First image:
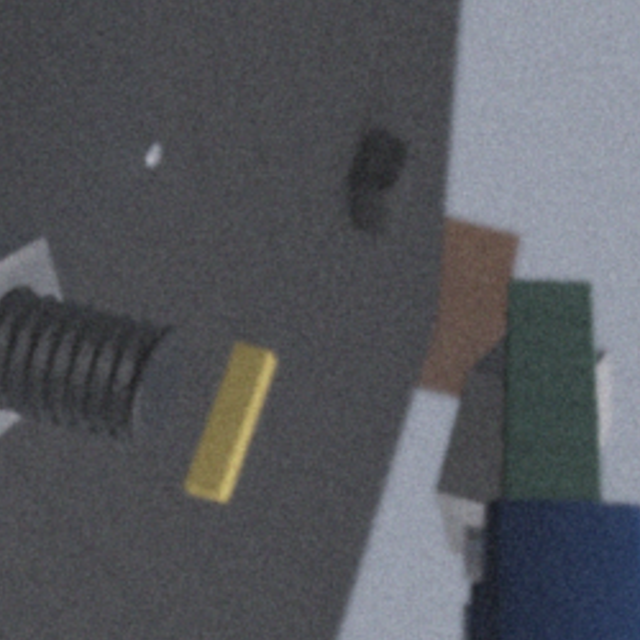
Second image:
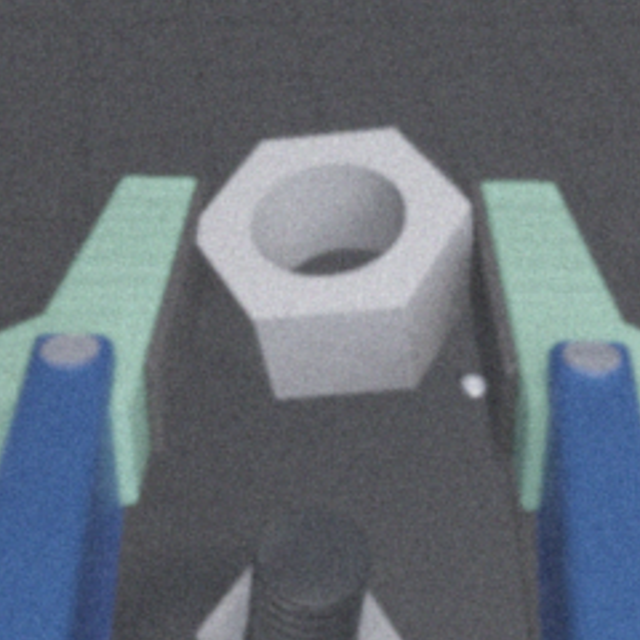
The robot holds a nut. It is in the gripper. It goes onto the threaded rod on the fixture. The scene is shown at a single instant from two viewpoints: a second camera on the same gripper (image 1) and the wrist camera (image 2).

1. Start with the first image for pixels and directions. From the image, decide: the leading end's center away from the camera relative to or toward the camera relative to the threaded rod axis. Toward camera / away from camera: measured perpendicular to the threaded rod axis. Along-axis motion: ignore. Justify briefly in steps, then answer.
The first image: leading end at (479, 438), threaded rod at (162, 387)
The second image: leading end at (344, 301), threaded rod at (312, 553)
Let g be the gap along the axis, d the offset away from the first image's camera, and s the offset downward in the first image
s ≈ -3.9 mm
In the first image it looks 39.3 mm out along the axis: 0.96 g + 0.29 d = 39.3
In the second image it looks -0.4 mm across the axis (right is positive): 0.81 d + 0.58 s = -0.4
Solving: g = 40.2 mm, d = 2.3 mm
Final answer: Away
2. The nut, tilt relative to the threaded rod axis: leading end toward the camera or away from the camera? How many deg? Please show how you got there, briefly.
If it were straight, the nut would be seen about 88° from end-on
It's seen about 73° from end-on
Its rear end leans 88 - 73 = 15° toward the camera, so its leading end points away from the camera
Final answer: Away, 15°
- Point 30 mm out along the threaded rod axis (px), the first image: (391, 447)
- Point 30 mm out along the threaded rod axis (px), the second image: (334, 395)
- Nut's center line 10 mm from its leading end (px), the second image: (332, 241)
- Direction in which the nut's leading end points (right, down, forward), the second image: [0.12, 0.68, 0.73]
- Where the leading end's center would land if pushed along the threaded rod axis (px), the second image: (314, 524)
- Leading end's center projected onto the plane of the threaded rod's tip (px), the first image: (177, 359)
